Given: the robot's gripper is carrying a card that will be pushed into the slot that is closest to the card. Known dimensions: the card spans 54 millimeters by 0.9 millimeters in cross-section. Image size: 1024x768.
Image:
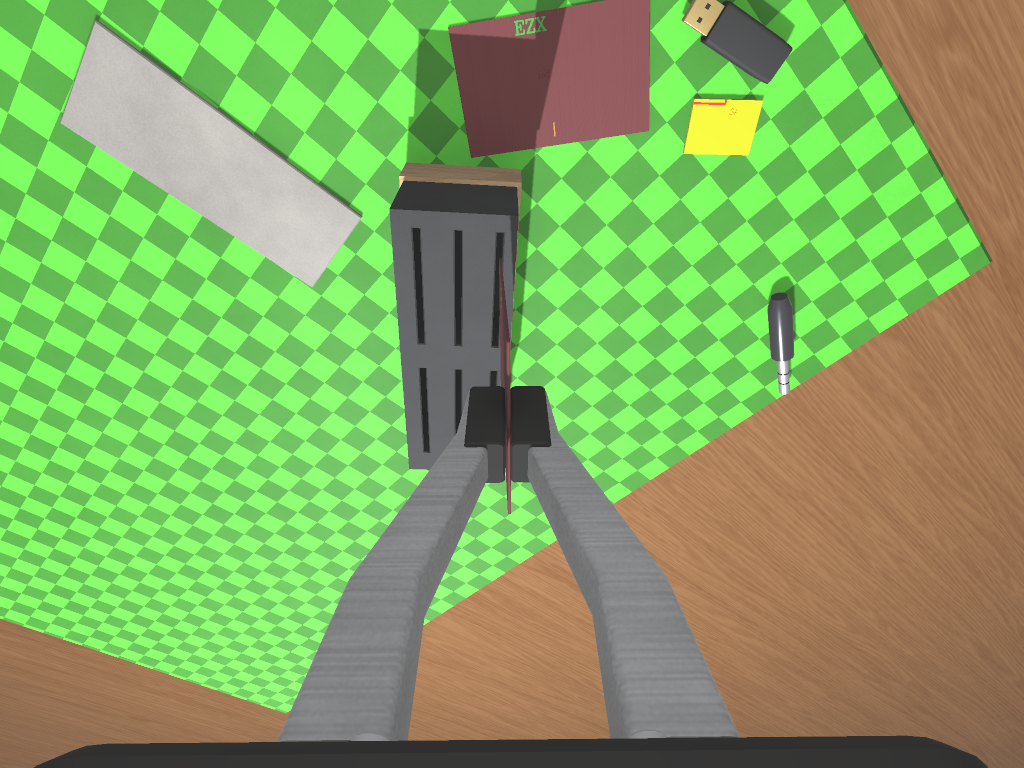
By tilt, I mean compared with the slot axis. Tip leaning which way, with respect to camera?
Away from the camera.

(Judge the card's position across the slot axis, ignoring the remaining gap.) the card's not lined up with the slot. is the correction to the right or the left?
to the left

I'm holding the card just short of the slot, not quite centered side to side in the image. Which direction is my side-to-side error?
Rightward.

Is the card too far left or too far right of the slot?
right

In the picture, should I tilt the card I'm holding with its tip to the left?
No

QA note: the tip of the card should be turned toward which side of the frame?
Right

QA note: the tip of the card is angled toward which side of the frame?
Left

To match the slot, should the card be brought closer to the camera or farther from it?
Closer

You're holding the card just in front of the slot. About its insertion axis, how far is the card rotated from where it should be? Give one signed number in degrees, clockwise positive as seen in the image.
-3.3°

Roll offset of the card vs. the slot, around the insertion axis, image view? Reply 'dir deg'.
ccw 3.3
